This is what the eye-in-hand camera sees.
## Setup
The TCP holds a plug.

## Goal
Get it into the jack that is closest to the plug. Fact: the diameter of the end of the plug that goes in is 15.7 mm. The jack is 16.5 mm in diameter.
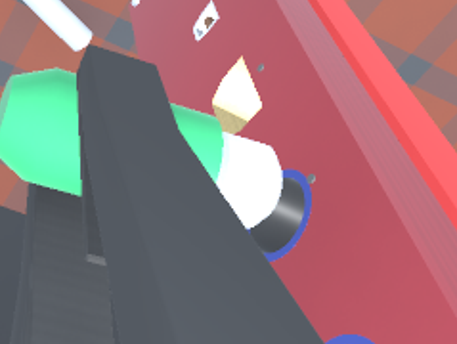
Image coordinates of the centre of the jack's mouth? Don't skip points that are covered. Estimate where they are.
(276, 214)

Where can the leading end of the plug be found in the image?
(265, 189)

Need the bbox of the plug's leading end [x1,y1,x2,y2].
[250, 160, 282, 219]

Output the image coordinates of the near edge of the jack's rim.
(299, 225)

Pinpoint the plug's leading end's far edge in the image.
(252, 183)

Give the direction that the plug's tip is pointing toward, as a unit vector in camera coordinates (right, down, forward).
[0.94, 0.28, 0.18]

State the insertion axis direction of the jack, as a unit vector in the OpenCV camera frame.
[0.87, 0.40, 0.28]

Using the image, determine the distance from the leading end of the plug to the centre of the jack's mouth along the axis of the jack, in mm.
14.0 mm

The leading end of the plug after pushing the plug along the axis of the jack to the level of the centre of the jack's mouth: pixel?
(324, 216)

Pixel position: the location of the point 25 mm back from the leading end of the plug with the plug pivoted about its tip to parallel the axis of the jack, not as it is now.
(150, 137)

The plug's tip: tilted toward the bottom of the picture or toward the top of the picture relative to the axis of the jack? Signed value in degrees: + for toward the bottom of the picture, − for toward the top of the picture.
-8

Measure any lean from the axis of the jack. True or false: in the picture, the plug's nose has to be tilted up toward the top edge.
False

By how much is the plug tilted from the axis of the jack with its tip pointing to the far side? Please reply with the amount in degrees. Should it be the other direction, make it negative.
-6

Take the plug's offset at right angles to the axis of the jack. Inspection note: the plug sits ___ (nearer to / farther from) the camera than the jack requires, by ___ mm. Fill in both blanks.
Nearer to, 13.9 mm

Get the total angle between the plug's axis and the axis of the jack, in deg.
10 deg
